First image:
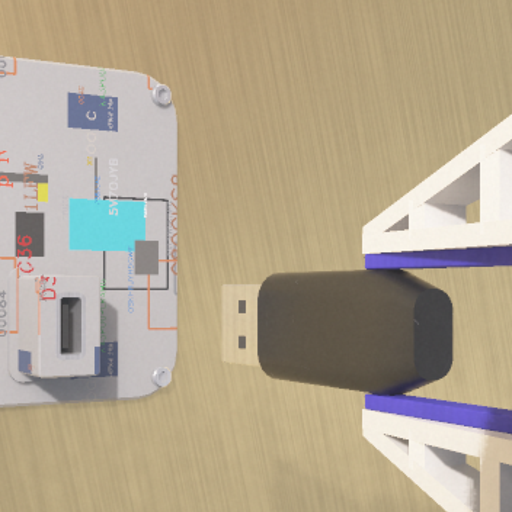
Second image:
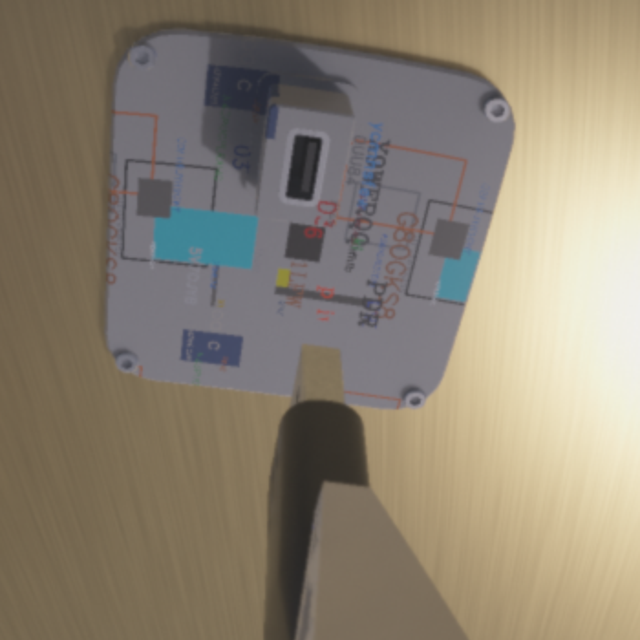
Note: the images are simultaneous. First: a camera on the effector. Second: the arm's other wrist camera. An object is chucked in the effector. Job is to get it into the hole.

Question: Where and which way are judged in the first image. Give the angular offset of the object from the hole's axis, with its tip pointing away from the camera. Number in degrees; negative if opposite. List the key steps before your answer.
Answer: If it were straight, the object would be seen about 34° from end-on
It's seen about 34° from end-on
Its back end leans 34 - 34 = 0°
Answer: 0

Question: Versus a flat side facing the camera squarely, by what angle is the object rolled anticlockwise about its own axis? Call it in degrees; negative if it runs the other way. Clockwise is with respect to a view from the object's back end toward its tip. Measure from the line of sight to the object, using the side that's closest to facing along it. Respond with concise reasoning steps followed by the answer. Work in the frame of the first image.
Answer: Across its tip, its midline runs from [233, 361] to [233, 284]
Square to the camera, that would run from [231, 361] to [235, 284]
So it's rolled about 4° anticlockwise
Answer: 4

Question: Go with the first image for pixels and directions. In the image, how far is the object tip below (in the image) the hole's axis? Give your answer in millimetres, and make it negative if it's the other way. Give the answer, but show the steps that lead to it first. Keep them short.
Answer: Tip at [233, 323], hole at [70, 326]
Gap along the axis ≈ 62.3 mm
Pushed straight in, it lands at [70, 313]
Its miss has a component of 12.2 px toward the top of the picture
Scale that way ≈ 4.55 px/mm
Offset = 12.2 / 4.55 = 2.7 mm
Answer: -2.7
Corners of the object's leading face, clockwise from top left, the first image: [220, 284], [245, 284], [245, 361], [220, 362]
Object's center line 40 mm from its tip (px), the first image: [432, 334]
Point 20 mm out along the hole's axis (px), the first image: [111, 329]
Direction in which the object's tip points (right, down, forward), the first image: [-0.42, 0.00, 0.91]
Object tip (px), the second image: [312, 386]
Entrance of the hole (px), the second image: [303, 168]
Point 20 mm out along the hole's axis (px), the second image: [307, 214]
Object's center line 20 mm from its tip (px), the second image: [316, 505]
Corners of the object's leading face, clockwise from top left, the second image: [301, 342], [341, 347], [322, 428], [285, 423]
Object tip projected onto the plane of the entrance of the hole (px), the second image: [301, 181]
